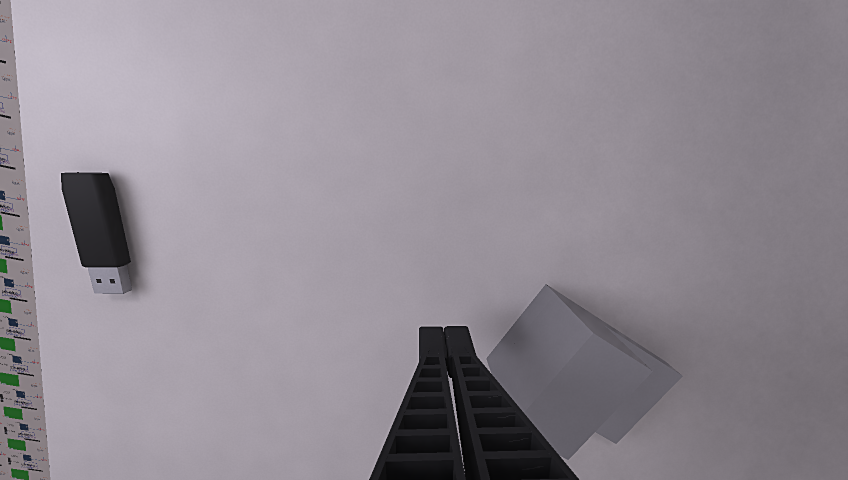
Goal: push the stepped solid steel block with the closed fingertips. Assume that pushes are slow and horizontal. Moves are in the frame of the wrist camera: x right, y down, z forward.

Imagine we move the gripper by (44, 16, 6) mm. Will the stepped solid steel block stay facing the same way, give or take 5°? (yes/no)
yes
